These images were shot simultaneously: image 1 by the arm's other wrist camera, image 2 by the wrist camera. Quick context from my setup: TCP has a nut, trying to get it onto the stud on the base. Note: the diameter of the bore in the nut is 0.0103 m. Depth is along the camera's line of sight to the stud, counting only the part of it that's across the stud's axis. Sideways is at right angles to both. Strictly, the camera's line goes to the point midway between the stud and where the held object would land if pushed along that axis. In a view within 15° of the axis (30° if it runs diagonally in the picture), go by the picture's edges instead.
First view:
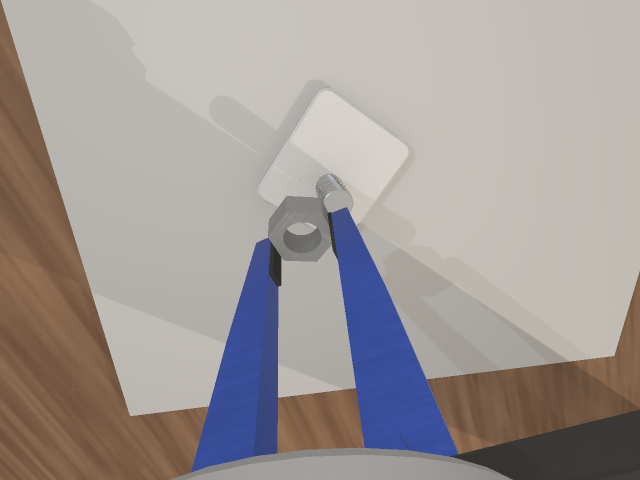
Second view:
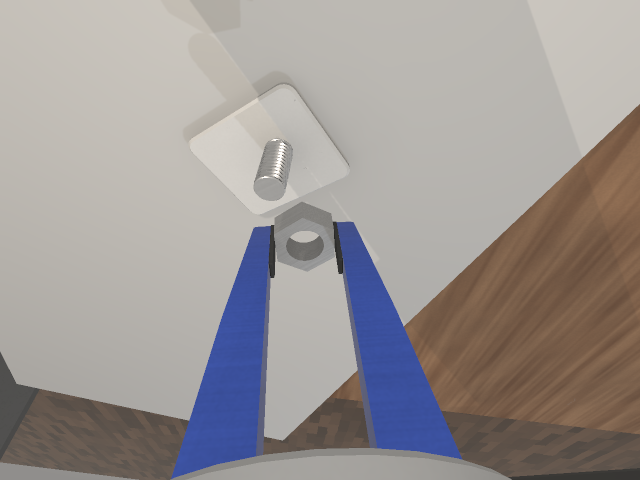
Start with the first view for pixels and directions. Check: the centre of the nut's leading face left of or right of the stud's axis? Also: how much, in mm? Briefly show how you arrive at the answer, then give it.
Leading end at (301, 220), stud at (338, 204)
Gap along the axis ≈ 11.1 mm
Pushed straight on, it lands at (298, 208)
Its miss has a component of 38.4 px left
Scale that way ≈ 3.22 px/mm
Offset = 38.4 / 3.22 = 11.9 mm
=> 11.9 mm left
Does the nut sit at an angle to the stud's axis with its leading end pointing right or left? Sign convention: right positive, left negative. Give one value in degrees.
8
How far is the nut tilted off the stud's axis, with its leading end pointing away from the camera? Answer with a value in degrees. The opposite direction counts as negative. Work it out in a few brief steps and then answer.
Leading end at (301, 220)
10 mm back along its center line: (302, 241)
If it were straight, that would be at (304, 233)
The difference has a component of 6.7 px away from the camera
At about 3.48 px/mm, that's 6.7 / 3.48 = 1.9 mm
Its tail end leans asin(1.9 / 10) = 11° that way, so its leading end points toward the camera
=> -11
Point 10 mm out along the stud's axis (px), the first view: (344, 215)
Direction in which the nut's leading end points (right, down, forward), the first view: [-0.05, -0.60, 0.80]
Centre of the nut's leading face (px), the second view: (304, 228)
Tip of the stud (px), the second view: (268, 189)
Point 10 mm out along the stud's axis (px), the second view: (263, 212)
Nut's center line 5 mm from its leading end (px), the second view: (304, 238)
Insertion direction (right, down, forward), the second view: [0.10, -0.73, 0.67]
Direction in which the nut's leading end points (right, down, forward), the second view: [-0.05, -0.60, 0.80]
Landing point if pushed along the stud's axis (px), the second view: (308, 202)
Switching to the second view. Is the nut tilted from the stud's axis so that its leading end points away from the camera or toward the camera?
Away
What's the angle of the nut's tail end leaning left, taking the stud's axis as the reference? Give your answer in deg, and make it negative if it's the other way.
-6
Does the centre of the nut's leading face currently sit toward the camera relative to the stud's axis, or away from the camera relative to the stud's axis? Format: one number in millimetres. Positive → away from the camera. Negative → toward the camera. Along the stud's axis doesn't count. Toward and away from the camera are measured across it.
1.9
